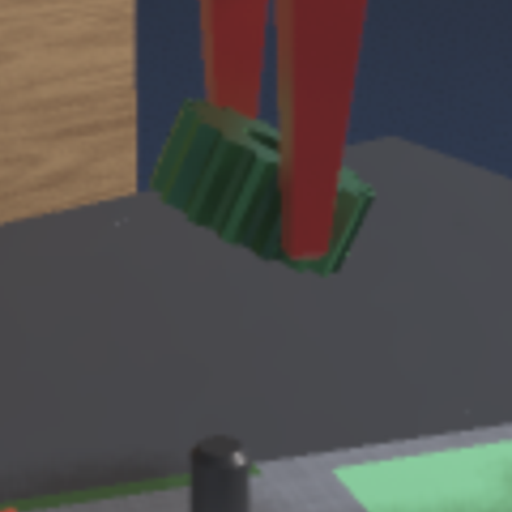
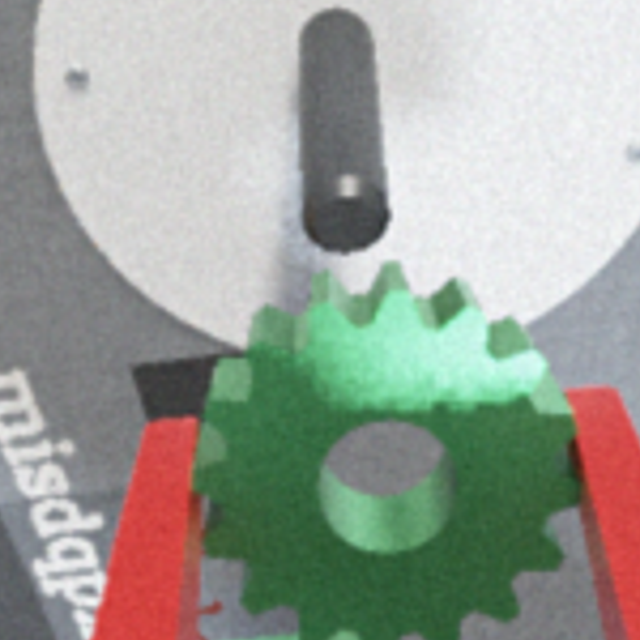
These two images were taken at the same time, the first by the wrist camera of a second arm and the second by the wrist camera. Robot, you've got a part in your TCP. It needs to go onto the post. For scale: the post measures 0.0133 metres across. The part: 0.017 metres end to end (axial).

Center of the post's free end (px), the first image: (220, 445)
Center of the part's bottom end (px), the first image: (244, 225)
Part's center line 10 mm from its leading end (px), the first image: (266, 179)
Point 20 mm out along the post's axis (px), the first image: (222, 360)
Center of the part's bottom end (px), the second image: (381, 438)
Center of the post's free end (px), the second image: (346, 224)
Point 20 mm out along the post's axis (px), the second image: (351, 308)
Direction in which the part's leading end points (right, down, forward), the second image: [-0.02, -0.35, 0.93]
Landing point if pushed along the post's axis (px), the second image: (363, 203)
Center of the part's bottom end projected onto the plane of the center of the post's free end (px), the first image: (238, 449)

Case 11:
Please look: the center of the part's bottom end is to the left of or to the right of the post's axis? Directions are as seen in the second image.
Right

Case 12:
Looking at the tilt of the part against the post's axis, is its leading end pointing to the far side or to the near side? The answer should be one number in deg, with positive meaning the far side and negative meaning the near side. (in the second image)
24

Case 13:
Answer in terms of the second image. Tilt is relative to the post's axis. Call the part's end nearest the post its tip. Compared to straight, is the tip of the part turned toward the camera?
No

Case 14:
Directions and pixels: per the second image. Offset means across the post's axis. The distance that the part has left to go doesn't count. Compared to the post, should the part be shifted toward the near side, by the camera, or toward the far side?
Toward the far side, 3 mm.

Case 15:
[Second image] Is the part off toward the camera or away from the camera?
toward the camera

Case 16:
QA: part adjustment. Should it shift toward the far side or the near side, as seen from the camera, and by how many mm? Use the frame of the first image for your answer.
Far side, 2 mm

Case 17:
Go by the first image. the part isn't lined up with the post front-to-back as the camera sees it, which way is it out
forward, toward the camera
